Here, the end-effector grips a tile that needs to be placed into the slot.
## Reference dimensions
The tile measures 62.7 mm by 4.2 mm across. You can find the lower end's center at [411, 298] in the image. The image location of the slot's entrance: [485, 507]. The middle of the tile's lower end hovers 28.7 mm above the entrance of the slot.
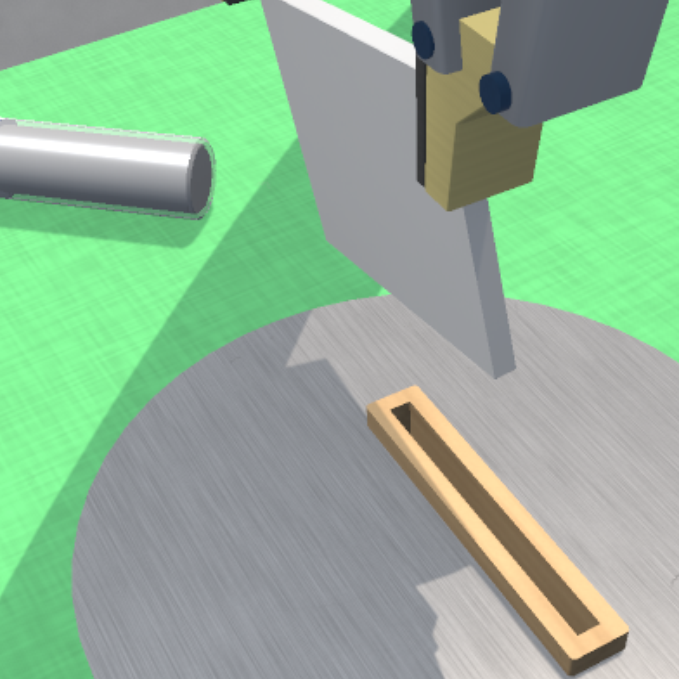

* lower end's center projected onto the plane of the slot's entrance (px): [412, 409]
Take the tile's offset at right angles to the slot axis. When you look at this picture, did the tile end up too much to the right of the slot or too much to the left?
left
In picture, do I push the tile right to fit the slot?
Yes
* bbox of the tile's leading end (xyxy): [326, 232, 516, 380]
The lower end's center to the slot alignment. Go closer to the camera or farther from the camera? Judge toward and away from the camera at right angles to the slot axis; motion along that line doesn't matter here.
closer
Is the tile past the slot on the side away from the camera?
Yes
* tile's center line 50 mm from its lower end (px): [351, 37]
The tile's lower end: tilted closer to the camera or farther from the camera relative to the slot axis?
closer
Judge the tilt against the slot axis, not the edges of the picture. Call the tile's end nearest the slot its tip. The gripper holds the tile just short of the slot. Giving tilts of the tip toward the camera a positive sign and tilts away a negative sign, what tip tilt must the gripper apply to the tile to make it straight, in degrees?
-5°
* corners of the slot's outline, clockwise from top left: [389, 409], [409, 401], [600, 623], [577, 635]
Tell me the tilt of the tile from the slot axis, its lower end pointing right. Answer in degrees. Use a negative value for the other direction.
11
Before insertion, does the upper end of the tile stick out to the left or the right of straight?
left
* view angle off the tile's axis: 57°
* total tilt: 12°
